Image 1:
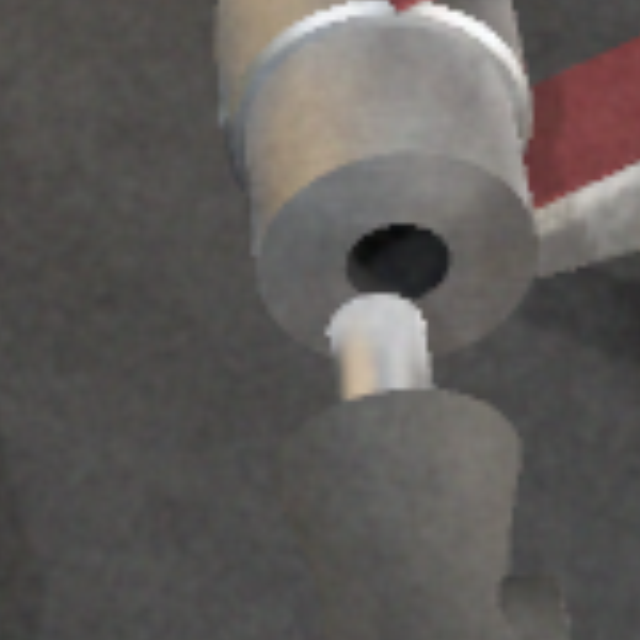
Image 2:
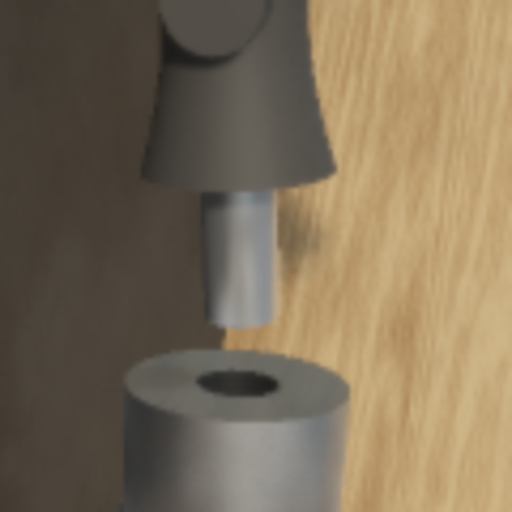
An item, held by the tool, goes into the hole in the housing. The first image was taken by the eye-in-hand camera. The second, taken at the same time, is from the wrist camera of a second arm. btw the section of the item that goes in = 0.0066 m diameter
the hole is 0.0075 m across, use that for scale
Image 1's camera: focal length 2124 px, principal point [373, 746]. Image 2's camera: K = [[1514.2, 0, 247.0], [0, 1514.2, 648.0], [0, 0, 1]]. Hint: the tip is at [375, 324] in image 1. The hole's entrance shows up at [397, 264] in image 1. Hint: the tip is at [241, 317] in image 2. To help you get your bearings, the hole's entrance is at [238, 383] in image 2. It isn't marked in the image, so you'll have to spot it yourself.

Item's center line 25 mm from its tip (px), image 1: [420, 623]
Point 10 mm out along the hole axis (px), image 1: [412, 366]
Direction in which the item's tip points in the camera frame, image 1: [-0.11, -0.86, 0.49]
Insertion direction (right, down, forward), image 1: [-0.09, -0.83, 0.55]
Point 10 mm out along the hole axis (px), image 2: [244, 271]
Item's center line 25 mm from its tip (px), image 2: [234, 13]
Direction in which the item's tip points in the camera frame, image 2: [0.02, 0.88, 0.48]
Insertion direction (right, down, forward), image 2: [-0.05, 0.88, 0.47]
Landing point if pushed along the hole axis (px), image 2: [238, 375]
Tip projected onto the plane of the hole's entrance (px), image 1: [368, 270]
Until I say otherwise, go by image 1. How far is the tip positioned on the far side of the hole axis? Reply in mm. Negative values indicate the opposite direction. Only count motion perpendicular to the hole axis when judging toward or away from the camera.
0
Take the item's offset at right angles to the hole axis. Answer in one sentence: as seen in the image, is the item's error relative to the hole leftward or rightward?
Its error is leftward.
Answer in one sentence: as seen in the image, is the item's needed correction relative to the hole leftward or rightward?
Its needed correction is rightward.
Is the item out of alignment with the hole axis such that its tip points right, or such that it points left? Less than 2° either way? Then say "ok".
ok
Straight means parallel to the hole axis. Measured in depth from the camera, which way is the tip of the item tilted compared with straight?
Toward the camera
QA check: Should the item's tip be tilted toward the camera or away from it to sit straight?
The tip should be tilted 4° away from the camera.
